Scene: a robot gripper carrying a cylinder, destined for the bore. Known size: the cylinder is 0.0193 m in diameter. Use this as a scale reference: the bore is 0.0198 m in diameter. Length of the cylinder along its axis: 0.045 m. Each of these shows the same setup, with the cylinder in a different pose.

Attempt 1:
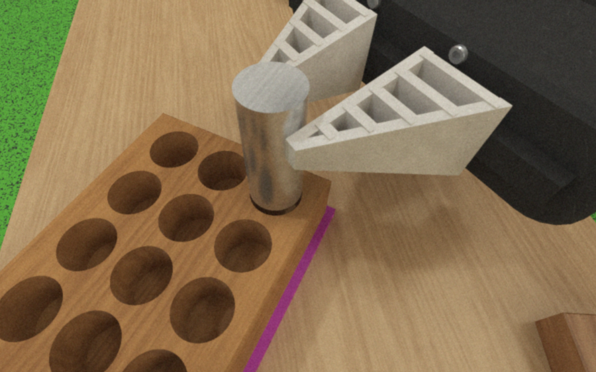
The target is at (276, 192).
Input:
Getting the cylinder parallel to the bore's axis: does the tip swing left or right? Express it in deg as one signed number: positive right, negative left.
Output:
0
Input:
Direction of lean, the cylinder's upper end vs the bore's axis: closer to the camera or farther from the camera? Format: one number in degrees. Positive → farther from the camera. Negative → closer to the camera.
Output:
0
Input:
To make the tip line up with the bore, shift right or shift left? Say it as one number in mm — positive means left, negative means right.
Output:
0.0
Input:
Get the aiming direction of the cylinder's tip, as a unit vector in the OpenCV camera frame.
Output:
[-0.01, 0.53, 0.85]

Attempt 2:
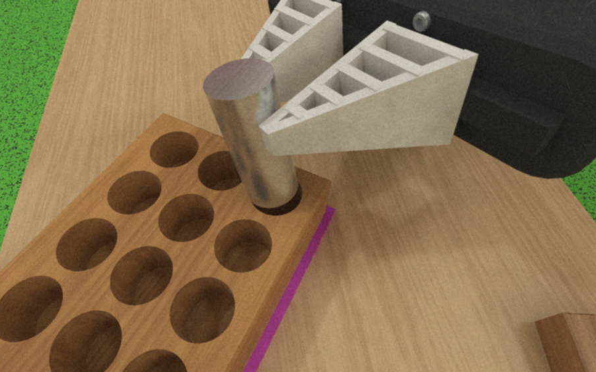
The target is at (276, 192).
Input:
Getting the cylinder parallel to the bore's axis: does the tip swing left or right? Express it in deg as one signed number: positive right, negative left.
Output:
-9
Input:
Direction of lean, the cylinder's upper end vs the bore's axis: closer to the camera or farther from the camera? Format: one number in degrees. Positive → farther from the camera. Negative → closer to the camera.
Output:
6
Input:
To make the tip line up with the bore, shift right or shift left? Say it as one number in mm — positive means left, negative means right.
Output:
-1.3
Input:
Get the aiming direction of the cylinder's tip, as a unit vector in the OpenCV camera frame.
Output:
[0.16, 0.61, 0.78]

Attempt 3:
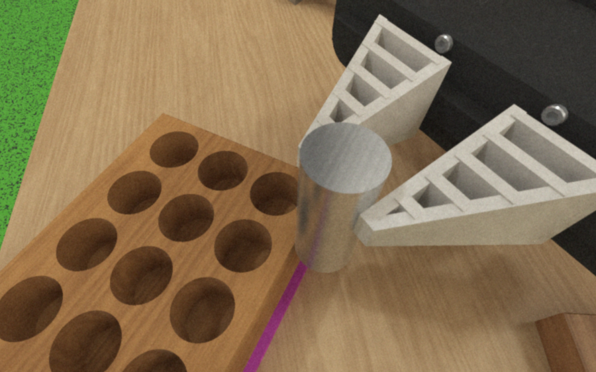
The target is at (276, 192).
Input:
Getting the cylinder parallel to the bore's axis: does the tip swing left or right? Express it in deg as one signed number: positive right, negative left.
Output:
0
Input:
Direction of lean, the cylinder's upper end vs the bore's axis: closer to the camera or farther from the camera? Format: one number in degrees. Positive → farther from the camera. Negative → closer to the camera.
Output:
0
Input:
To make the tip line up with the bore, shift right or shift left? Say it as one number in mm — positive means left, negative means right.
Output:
18.0
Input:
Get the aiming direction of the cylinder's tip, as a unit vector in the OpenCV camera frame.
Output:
[-0.01, 0.53, 0.84]

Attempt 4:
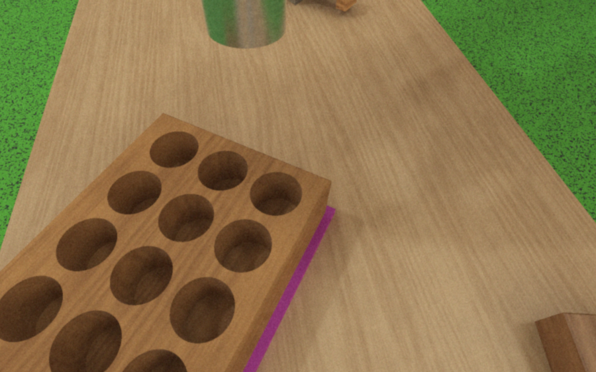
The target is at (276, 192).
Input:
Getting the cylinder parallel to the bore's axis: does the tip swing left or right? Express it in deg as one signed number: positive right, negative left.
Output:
2
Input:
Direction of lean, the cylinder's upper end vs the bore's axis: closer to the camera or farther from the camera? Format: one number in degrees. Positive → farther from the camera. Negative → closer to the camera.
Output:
3
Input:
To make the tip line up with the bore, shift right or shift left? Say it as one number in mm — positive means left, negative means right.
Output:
-4.7
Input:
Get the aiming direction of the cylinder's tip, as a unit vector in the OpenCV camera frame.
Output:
[-0.03, 0.57, 0.82]

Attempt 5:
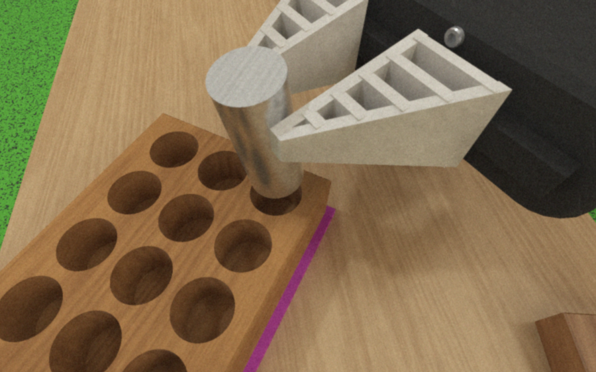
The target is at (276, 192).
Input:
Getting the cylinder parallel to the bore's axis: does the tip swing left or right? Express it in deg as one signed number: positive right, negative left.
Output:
-8
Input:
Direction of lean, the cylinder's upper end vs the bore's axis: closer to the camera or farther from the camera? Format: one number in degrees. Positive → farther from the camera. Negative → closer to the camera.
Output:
-6
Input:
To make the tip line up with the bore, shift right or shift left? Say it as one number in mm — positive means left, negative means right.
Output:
0.6
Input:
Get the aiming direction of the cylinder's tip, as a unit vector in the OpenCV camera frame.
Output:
[0.12, 0.44, 0.89]

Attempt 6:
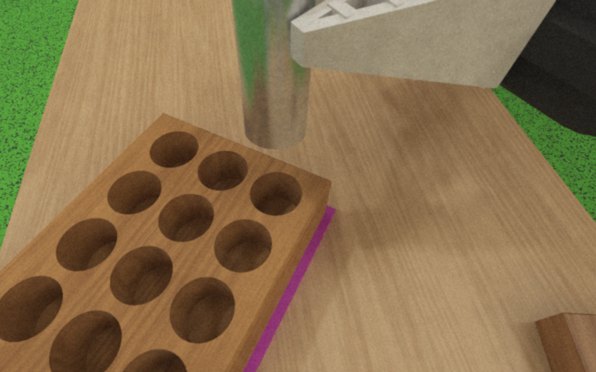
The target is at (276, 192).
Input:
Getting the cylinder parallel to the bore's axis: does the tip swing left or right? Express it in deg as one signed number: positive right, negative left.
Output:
1
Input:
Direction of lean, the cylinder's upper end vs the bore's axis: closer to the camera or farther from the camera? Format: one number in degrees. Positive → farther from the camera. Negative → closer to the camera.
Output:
8
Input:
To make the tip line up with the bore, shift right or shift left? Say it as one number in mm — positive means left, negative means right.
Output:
0.8
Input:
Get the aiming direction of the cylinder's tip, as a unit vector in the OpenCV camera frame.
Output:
[-0.02, 0.65, 0.76]

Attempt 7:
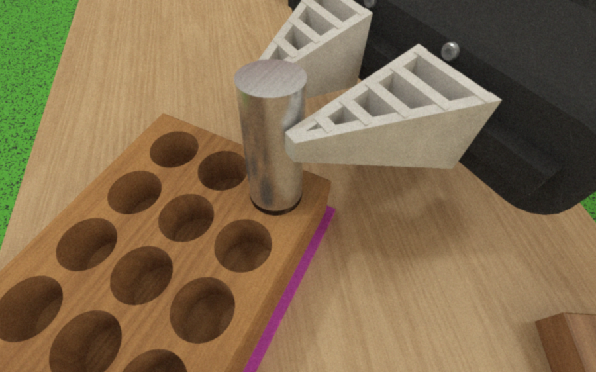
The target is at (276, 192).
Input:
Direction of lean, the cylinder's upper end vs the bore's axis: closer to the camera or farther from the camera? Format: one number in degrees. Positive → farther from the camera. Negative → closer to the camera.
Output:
7
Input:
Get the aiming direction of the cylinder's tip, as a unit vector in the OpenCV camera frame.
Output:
[0.00, 0.64, 0.77]

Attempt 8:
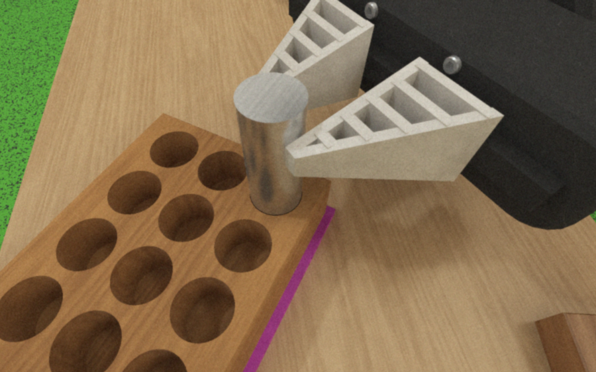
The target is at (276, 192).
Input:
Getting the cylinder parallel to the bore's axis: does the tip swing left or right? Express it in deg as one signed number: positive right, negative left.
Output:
0
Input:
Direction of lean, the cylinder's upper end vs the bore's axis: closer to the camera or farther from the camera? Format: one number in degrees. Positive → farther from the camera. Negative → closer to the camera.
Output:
0
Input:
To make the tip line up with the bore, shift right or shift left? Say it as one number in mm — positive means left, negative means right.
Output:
0.0
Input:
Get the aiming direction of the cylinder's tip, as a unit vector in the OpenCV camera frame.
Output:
[-0.01, 0.53, 0.85]
